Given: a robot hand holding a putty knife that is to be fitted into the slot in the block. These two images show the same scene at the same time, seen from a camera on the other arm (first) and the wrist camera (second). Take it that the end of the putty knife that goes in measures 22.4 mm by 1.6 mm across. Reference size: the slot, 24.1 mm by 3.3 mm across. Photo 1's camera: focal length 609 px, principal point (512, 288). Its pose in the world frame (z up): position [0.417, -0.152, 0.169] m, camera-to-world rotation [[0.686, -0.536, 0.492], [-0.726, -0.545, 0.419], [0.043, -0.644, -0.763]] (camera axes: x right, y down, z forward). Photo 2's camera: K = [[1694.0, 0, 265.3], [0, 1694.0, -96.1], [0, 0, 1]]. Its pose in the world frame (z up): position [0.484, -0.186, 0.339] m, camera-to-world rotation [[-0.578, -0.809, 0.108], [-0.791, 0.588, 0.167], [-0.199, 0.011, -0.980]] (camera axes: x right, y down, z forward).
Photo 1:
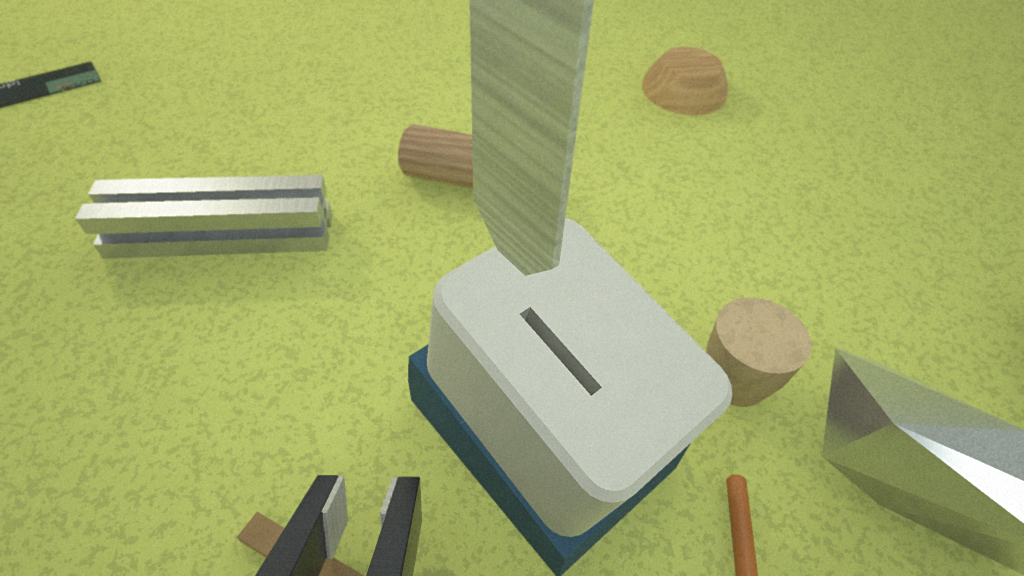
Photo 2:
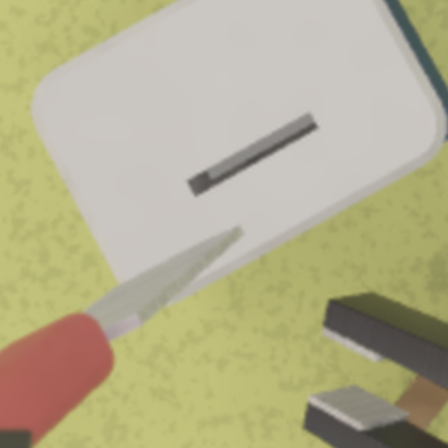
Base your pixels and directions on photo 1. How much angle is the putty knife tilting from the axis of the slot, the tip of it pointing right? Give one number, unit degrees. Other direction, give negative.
10
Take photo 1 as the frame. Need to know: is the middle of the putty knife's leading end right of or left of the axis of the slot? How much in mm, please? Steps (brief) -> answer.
Tip at (512, 261), slot at (559, 349)
Gap along the axis ≈ 23.8 mm
Pushed straight in, it lands at (495, 322)
Its miss has a component of 69.3 px left
Scale that way ≈ 4.56 px/mm
Offset = 69.3 / 4.56 = 15.2 mm
=> Left, 15.2 mm
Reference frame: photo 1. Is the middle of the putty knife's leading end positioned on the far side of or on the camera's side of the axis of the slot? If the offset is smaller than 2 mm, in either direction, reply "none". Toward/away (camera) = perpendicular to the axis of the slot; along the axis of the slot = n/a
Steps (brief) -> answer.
Tip at (512, 261), slot at (559, 349)
Gap along the axis ≈ 23.8 mm
Pushed straight in, it lands at (495, 322)
Its miss has a component of 2.3 px away from the camera
Scale that way ≈ 3.96 px/mm
Offset = 2.3 / 3.96 = 0.6 mm
=> none
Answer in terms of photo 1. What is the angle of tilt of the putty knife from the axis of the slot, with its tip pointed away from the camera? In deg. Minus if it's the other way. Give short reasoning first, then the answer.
Tip at (512, 261)
30 mm back along its center line: (519, 124)
If it were straight, that would be at (544, 146)
The difference has a component of 15.2 px away from the camera
At about 4.72 px/mm, that's 15.2 / 4.72 = 3.2 mm
Its rear end leans asin(3.2 / 30) = 6° that way, so its tip points towards the camera
=> -6
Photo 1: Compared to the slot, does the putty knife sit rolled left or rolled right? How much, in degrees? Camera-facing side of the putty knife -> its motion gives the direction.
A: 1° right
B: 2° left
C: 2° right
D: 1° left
B
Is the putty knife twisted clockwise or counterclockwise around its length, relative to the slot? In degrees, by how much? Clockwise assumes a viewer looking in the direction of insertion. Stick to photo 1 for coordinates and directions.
Clockwise, 2°
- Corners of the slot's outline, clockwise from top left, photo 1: (519, 313), (530, 306), (602, 387), (591, 395)
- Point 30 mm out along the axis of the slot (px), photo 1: (596, 274)
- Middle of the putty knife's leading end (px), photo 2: (192, 249)
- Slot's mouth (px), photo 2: (252, 154)
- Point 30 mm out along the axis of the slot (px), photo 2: (241, 168)
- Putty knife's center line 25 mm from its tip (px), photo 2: (145, 288)
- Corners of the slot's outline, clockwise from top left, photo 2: (185, 180), (309, 111), (319, 128), (195, 197)
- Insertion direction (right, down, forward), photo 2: [0.05, 0.08, 1.00]
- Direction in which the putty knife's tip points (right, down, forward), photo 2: [0.22, -0.02, 0.98]
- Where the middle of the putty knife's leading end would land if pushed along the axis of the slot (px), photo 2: (205, 231)
